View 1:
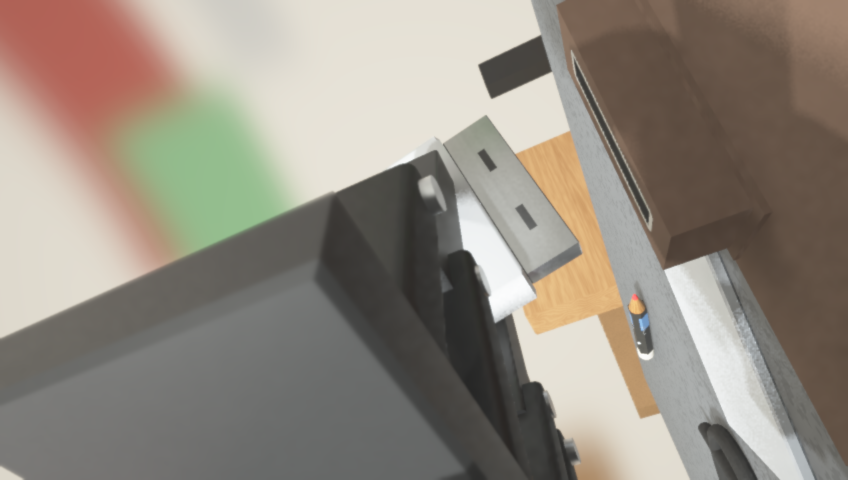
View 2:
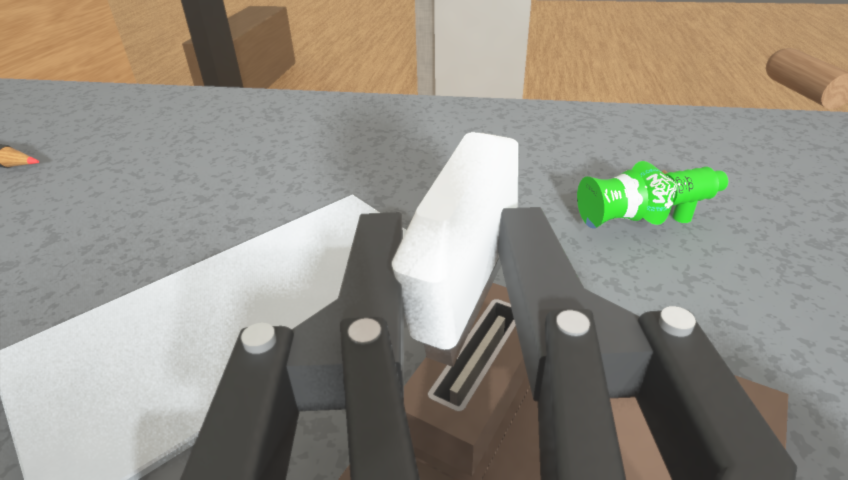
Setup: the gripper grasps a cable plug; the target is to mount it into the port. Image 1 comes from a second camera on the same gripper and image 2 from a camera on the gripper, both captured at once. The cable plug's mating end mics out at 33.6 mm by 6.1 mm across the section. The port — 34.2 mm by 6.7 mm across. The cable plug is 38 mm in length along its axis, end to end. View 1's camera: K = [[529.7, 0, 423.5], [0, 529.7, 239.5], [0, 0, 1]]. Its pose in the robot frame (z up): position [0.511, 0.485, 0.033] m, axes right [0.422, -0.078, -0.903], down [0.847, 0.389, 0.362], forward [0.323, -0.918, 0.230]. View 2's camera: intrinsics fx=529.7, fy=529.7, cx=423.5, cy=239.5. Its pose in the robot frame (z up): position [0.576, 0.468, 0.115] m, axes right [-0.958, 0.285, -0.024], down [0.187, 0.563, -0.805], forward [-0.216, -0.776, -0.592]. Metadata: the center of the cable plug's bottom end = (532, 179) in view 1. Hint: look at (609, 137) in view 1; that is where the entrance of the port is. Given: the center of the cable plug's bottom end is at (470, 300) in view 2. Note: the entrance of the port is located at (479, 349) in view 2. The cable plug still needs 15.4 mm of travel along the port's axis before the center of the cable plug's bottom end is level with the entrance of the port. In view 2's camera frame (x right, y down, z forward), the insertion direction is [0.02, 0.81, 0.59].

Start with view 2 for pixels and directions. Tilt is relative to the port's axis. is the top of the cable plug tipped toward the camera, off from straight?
yes
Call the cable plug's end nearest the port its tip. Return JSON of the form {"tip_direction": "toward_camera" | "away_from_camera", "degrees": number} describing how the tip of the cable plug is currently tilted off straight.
{"tip_direction": "away_from_camera", "degrees": 12}
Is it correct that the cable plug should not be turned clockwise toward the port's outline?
No
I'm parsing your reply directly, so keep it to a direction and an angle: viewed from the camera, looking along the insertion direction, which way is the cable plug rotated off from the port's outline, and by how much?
counterclockwise 4°
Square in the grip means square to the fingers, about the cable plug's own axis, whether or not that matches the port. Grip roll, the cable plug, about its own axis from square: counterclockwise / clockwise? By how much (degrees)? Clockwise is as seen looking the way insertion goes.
Clockwise, 28°
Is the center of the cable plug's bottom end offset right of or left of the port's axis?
Left
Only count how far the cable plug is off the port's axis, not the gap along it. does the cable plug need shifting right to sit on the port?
yes
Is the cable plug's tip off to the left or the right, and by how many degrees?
The right, 4°
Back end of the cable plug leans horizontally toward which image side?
Left
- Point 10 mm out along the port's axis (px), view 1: (556, 159)
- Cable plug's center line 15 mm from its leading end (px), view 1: (465, 222)
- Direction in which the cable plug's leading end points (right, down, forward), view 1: [0.83, -0.54, -0.13]
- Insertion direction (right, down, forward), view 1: [0.90, -0.36, -0.23]
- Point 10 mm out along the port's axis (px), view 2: (481, 319)
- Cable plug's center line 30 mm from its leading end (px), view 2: (461, 204)
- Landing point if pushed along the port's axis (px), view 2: (468, 347)
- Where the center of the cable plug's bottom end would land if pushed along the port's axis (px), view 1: (611, 147)
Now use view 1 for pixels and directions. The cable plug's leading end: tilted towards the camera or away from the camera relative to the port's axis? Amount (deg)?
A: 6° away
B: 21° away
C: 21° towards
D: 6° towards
A
